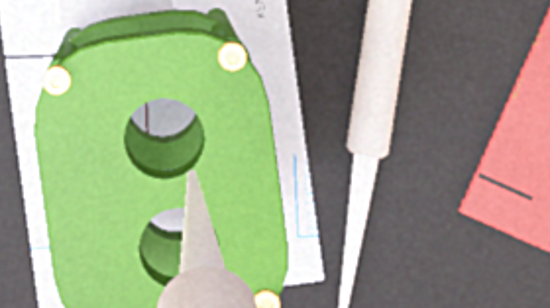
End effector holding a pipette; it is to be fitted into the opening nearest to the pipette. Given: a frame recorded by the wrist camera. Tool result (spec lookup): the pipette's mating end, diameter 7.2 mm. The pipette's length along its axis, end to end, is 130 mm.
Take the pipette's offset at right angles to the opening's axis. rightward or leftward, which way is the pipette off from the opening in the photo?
rightward
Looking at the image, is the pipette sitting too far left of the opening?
No
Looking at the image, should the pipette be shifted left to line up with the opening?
Yes
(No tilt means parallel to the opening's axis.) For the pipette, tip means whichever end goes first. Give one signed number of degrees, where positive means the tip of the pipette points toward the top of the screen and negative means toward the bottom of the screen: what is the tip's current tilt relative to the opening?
3
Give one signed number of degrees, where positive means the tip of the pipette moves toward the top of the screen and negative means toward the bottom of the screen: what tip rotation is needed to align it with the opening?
-3
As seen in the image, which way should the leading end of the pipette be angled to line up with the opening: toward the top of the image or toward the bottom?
bottom
